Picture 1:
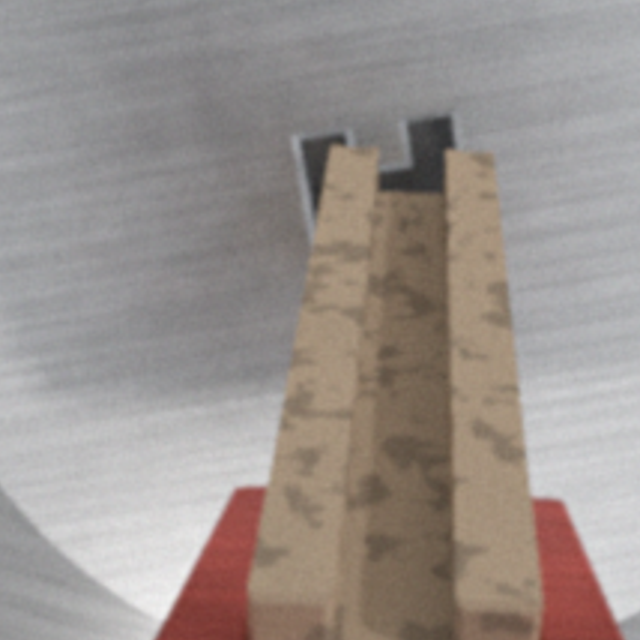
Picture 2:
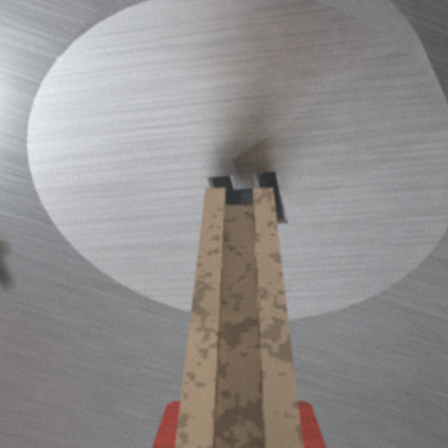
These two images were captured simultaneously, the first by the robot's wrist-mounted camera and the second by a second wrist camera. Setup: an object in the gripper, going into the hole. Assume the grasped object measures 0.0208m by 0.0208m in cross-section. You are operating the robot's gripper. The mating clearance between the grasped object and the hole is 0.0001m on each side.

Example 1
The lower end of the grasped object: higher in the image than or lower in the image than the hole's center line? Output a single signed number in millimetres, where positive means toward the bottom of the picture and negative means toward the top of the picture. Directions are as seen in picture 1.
0.9

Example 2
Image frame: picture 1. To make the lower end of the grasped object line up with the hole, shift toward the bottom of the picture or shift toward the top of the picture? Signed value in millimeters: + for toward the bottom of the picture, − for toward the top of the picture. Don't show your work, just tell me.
-0.9

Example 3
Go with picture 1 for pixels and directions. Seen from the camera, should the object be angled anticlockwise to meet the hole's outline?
Yes

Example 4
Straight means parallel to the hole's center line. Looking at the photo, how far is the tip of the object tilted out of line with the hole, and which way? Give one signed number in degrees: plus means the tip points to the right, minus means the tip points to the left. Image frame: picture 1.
5°

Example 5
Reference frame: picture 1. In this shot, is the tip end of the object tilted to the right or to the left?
It's tilted to the right.

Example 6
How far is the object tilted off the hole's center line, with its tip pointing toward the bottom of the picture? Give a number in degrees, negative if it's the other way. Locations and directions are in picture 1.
-13
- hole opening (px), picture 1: (387, 204)
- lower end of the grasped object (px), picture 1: (409, 222)
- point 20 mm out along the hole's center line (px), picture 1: (398, 234)
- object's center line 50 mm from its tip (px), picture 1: (401, 430)
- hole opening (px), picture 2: (248, 200)
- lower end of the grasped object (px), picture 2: (239, 216)
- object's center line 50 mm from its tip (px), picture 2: (239, 339)
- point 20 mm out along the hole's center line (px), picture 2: (243, 248)
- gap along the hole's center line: 8.0 mm
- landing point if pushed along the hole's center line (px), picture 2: (241, 198)
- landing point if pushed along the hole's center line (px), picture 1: (405, 210)
